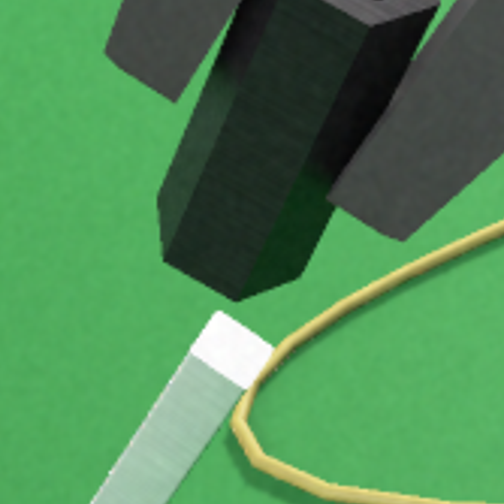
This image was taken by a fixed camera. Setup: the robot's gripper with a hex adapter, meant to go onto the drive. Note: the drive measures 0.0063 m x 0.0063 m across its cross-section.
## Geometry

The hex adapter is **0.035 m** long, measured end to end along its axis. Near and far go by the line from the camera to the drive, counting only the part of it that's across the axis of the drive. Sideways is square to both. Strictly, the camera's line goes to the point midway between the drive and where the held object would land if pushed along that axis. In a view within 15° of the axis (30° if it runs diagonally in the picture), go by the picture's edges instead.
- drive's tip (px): [232, 349]

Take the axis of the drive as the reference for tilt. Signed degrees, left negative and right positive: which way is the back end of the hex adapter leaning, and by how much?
-5.0°

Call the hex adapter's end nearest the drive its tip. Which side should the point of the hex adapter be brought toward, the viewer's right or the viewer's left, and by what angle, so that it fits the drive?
The viewer's left, 5.0°

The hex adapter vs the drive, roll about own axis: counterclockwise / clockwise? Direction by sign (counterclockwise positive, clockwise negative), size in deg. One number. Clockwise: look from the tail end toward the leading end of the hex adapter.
1.6
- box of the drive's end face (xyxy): [188, 309, 275, 390]
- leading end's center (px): [227, 239]
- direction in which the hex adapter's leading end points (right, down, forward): [-0.29, 0.57, 0.77]
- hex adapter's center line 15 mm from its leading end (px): [279, 127]
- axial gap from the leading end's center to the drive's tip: 11.4 mm
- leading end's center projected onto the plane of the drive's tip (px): [179, 314]
